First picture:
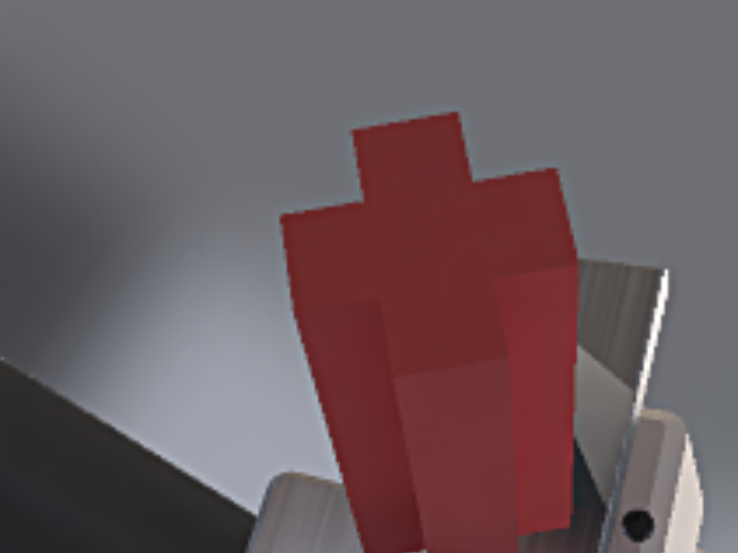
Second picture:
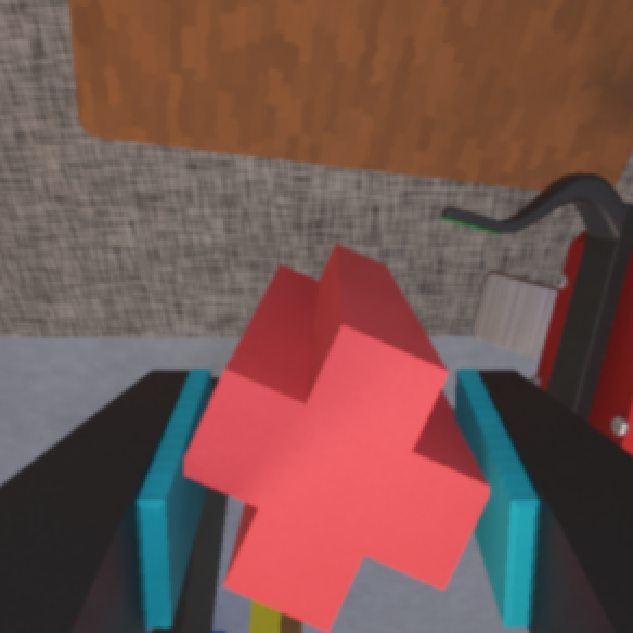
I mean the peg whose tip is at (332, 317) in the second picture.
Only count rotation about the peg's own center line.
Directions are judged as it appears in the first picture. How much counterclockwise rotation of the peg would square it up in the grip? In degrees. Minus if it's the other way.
-24.1
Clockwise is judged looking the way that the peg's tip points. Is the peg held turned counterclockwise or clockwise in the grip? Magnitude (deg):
24.1° clockwise
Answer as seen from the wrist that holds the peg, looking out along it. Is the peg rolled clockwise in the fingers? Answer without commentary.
Yes
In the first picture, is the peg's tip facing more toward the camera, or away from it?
Toward
